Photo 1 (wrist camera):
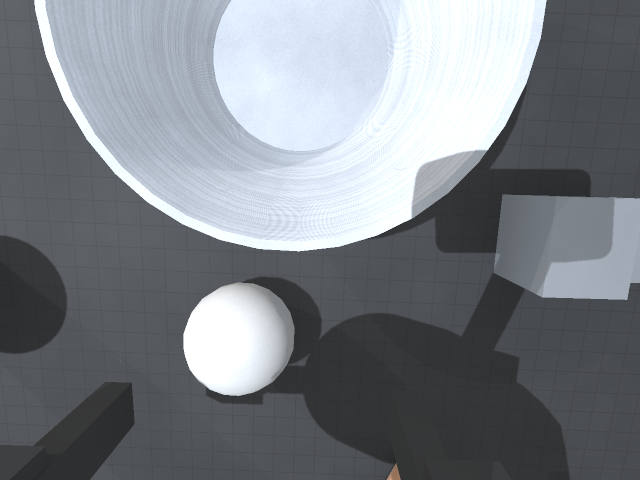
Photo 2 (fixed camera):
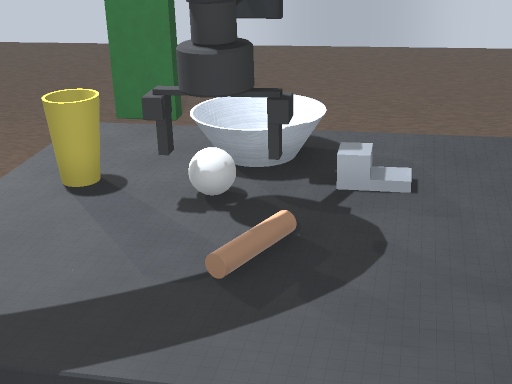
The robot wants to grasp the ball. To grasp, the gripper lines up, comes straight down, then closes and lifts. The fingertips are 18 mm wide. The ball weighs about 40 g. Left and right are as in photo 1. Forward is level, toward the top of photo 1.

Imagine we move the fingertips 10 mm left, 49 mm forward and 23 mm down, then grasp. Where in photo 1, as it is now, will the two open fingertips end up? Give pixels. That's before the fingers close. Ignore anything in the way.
(131, 271) and (361, 278)

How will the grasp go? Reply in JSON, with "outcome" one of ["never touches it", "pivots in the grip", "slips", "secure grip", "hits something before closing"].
{"outcome": "slips"}

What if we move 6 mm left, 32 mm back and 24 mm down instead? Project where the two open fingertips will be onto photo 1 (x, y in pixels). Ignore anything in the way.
(154, 429) and (364, 436)

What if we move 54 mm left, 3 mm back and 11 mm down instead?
(27, 391) and (262, 399)

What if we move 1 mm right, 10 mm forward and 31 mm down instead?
(169, 343) and (379, 349)

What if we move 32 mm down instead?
(169, 361) and (376, 368)

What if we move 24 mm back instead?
(138, 455) and (387, 463)

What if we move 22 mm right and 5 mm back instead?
(188, 414) and (443, 422)

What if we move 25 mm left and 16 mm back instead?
(77, 437) and (328, 445)
